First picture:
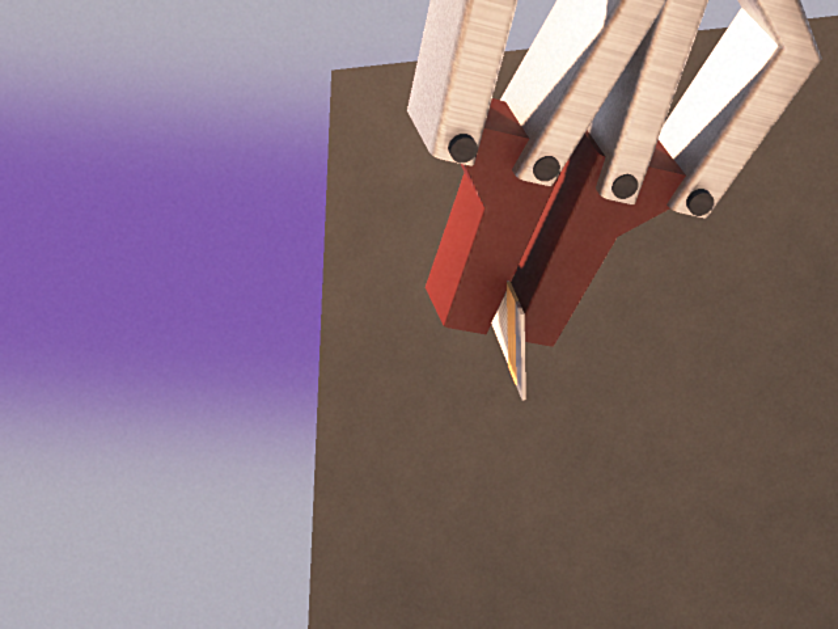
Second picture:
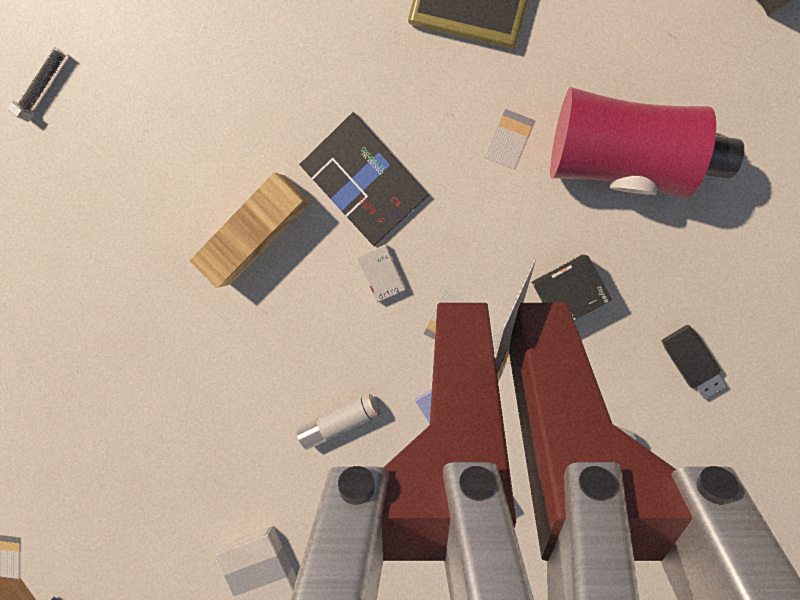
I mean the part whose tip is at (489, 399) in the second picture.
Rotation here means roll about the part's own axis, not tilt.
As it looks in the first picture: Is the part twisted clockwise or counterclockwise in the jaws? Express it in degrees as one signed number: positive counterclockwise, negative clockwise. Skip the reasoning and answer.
24.4
